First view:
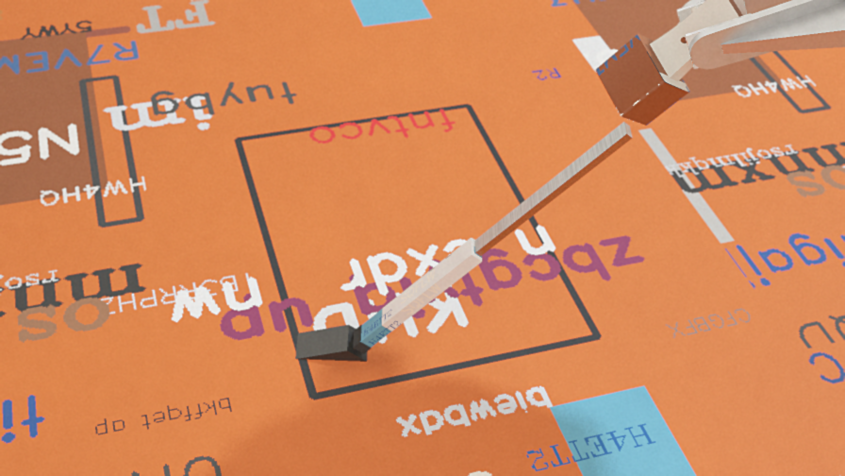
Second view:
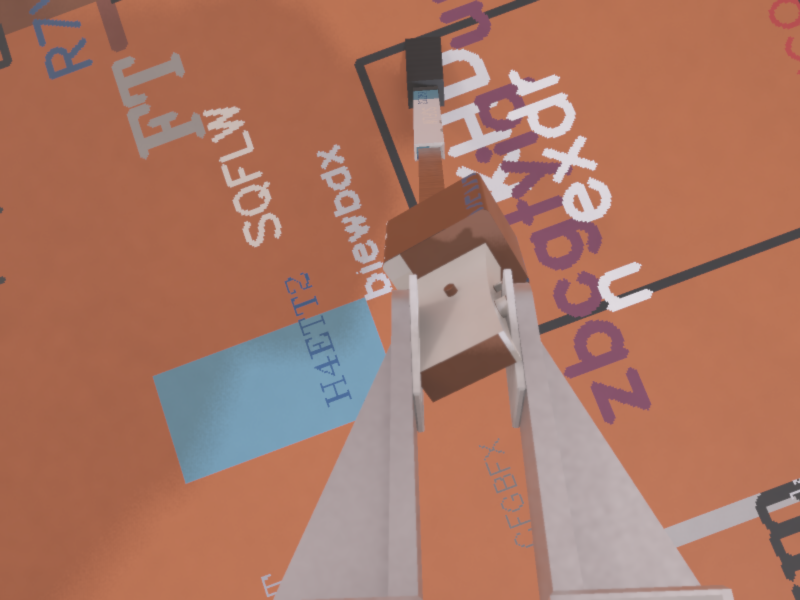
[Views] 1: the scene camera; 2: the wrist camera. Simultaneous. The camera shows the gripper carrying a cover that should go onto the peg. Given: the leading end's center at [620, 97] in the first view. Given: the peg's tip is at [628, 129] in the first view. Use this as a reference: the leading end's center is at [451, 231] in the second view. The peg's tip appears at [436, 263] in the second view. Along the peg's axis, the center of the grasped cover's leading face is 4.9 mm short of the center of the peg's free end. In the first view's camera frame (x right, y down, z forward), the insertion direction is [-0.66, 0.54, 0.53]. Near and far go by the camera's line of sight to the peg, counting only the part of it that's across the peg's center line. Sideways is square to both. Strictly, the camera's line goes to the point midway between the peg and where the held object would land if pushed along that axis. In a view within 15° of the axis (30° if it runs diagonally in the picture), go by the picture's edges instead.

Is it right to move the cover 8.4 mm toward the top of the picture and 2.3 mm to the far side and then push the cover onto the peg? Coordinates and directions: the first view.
Not yet. That move goes the wrong way. Twist the cover 28° clockwise, as seen from its back end. Shift the cover 8.4 mm toward the bottom of the picture and 2.3 mm to the far side. Then slide it straight on.
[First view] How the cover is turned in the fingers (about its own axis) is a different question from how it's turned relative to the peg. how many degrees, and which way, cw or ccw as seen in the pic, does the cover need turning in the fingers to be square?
28° cw
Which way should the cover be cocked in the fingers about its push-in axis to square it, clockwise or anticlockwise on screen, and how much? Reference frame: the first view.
clockwise, 28°
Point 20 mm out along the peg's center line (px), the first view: [683, 86]
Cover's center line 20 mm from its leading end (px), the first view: [676, 52]
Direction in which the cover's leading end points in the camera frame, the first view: [-0.66, 0.54, 0.53]
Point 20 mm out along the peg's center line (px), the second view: [440, 322]
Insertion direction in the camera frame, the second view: [0.01, -0.49, 0.87]
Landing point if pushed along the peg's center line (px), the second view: [450, 219]
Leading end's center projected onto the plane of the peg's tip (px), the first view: [607, 108]
